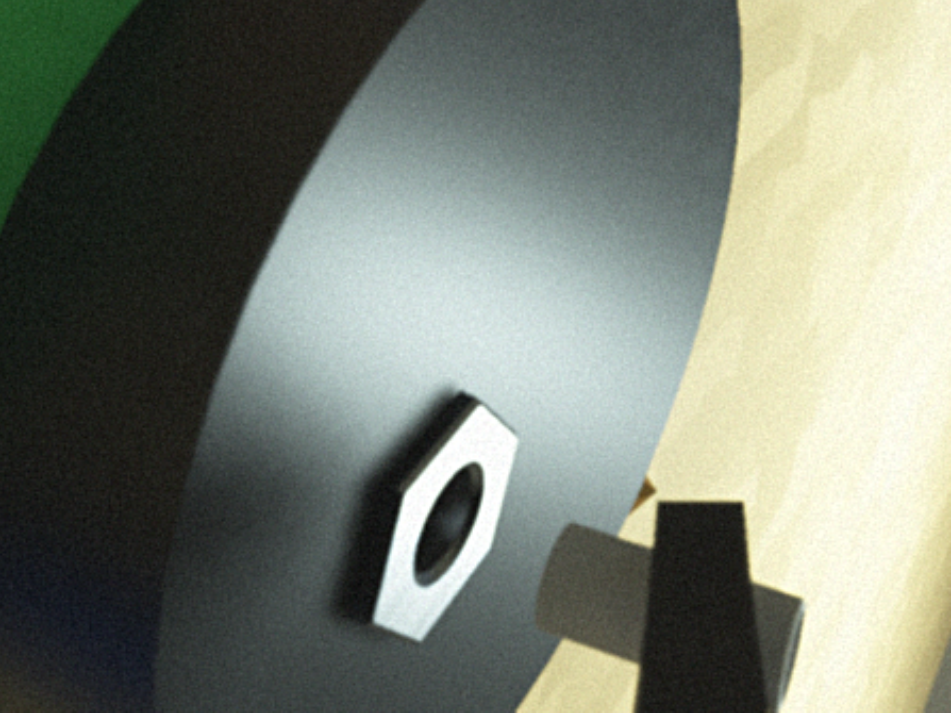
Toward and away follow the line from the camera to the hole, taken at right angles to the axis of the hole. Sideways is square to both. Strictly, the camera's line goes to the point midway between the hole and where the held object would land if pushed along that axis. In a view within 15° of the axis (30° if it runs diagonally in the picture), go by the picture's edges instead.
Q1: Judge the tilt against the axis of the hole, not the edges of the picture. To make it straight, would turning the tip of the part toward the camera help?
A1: No
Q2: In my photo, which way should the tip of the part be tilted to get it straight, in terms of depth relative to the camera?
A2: Away from the camera
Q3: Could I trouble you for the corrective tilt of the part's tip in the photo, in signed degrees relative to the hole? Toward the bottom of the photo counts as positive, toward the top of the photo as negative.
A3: -5°
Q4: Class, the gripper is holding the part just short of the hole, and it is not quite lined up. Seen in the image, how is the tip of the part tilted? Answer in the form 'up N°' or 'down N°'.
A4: down 5°
